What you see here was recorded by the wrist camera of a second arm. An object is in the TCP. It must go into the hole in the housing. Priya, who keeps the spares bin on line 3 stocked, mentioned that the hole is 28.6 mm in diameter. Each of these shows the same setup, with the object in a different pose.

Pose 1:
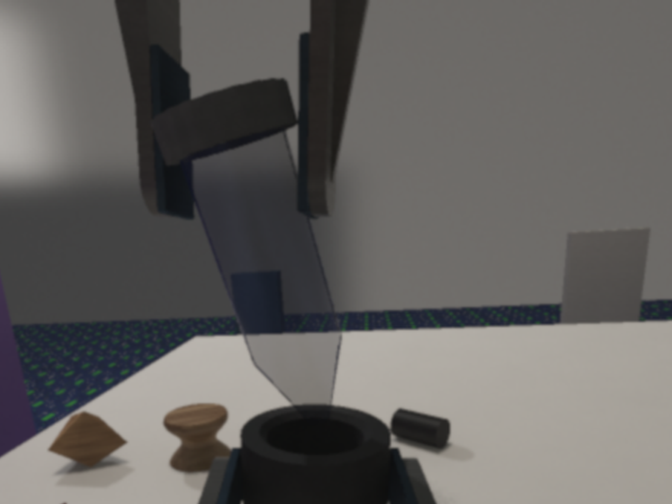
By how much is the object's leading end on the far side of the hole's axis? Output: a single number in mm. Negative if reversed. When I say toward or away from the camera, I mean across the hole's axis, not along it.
6
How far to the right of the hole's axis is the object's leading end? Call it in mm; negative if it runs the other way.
1

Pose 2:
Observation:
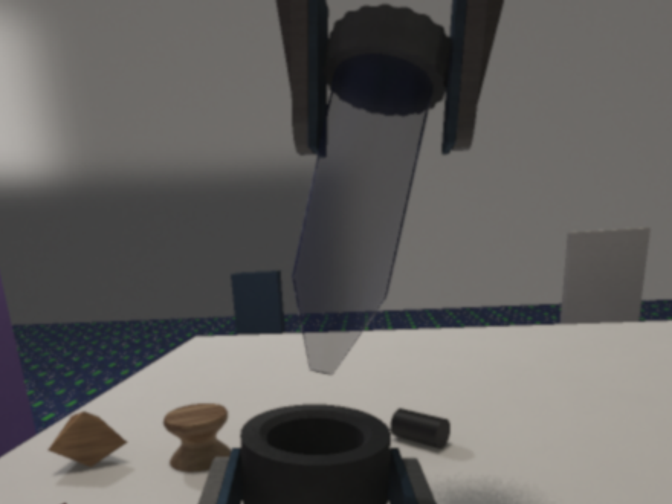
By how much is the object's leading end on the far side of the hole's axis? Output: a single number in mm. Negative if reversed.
-3
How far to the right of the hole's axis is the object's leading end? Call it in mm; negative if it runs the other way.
1

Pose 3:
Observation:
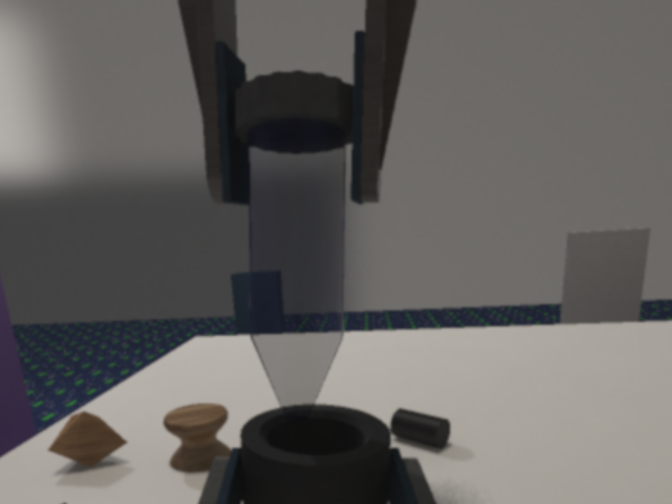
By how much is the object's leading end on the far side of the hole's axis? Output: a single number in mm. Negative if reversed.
2
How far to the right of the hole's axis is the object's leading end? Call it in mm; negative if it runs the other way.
-5

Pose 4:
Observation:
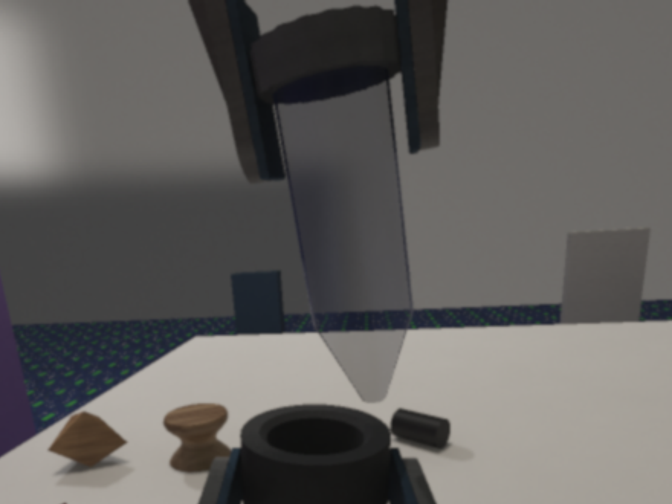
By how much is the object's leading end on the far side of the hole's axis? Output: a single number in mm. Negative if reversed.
-1
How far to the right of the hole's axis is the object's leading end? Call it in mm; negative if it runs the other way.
16
